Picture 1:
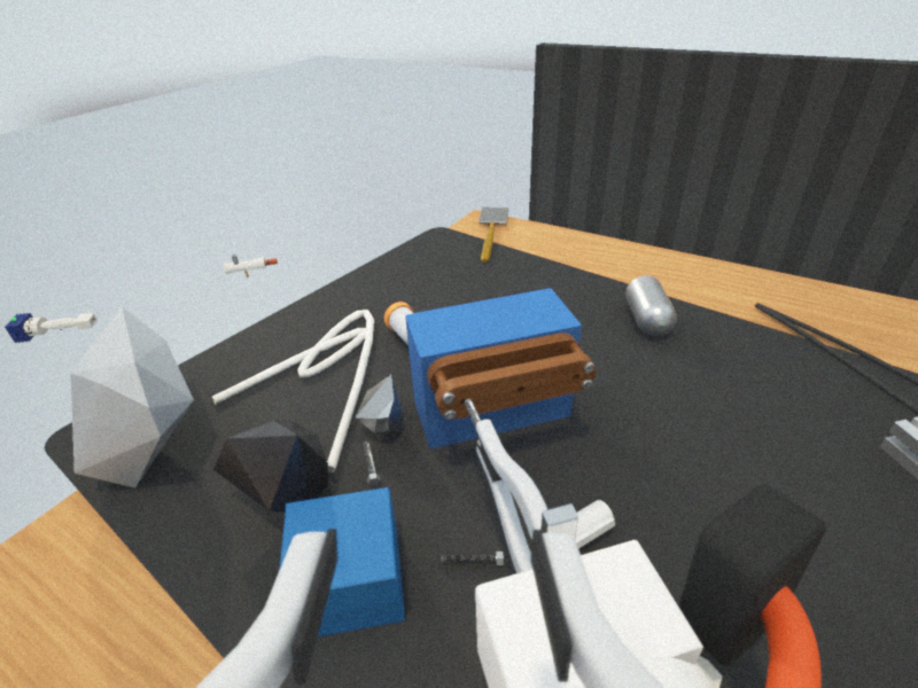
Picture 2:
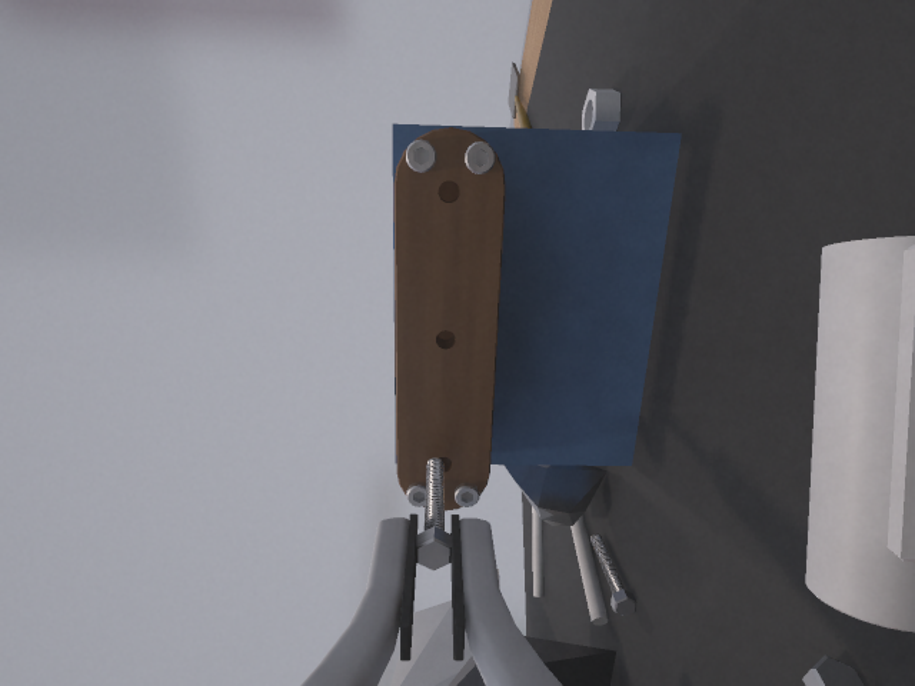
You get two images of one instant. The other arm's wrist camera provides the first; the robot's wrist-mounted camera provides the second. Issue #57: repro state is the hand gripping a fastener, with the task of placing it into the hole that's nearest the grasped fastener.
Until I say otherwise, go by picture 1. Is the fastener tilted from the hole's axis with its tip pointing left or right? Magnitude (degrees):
0 deg
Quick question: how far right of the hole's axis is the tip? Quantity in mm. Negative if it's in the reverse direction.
2.1
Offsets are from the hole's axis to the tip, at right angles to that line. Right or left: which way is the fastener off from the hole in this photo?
It's off to the right.
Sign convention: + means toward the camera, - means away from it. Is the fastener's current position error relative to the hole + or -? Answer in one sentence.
The error is +.
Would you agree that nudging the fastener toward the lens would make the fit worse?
Yes
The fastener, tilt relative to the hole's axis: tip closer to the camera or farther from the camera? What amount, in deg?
0 deg
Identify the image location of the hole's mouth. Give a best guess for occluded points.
(463, 402)
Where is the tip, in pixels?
(468, 402)
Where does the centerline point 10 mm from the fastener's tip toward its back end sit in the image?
(473, 415)
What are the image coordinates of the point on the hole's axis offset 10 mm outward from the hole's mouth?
(469, 415)
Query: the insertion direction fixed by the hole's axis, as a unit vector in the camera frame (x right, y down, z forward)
[-0.27, -0.57, 0.77]
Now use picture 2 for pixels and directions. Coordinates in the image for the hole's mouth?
(443, 464)
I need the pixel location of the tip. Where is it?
(435, 464)
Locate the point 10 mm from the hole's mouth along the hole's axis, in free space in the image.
(443, 488)
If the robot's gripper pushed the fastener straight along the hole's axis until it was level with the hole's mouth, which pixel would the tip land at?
(435, 458)
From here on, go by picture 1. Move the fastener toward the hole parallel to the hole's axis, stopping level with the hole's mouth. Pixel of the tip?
(466, 398)
